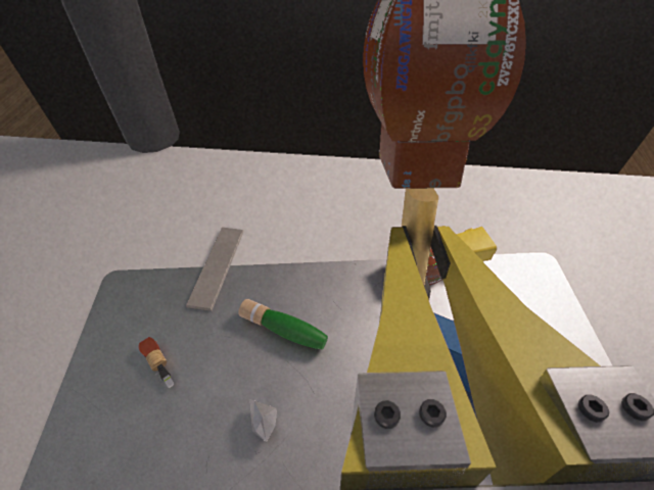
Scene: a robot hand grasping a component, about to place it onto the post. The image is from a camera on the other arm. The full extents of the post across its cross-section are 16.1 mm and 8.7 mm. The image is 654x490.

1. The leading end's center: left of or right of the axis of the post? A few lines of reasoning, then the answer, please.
Leading end at (416, 171), post at (421, 190)
Gap along the axis ≈ 9.7 mm
Pushed straight on, it lands at (412, 200)
Its miss has a component of 7.8 px left
Scale that way ≈ 3.25 px/mm
Offset = 7.8 / 3.25 = 2.4 mm
Answer: left
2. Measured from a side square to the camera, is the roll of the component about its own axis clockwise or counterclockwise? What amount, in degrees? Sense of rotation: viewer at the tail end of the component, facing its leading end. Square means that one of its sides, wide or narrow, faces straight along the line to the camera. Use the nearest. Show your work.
Across its leading end, its midline runs from (384, 171) to (447, 170)
Square to the camera, that would run from (384, 168) to (449, 173)
So it's rolled about 15° counterclockwise
Answer: counterclockwise, 15°
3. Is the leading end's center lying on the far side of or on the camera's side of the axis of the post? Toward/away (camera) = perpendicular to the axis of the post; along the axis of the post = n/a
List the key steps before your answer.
Leading end at (416, 171), post at (421, 190)
Gap along the axis ≈ 9.7 mm
Pushed straight on, it lands at (412, 200)
Its miss has a component of 11.2 px towards the camera
Scale that way ≈ 1.32 px/mm
Offset = 11.2 / 1.32 = 8.5 mm
Answer: camera's side
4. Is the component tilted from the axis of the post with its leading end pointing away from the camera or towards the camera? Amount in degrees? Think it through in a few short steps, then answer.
If it were straight, the component would be seen about 69° from end-on
It's seen about 69° from end-on
Its tail end leans 69 - 69 = 0°
Answer: 0°
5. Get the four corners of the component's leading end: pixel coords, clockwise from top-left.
(378, 156), (436, 155), (462, 188), (392, 189)
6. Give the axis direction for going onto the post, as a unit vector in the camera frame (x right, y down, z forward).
[0.00, 0.85, 0.53]
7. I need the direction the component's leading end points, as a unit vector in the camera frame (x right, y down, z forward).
[0.01, 0.85, 0.53]
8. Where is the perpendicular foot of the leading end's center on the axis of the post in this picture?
(425, 161)
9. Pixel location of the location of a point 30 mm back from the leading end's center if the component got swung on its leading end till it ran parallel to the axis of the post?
(431, 57)
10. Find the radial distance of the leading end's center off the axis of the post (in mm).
8.8 mm
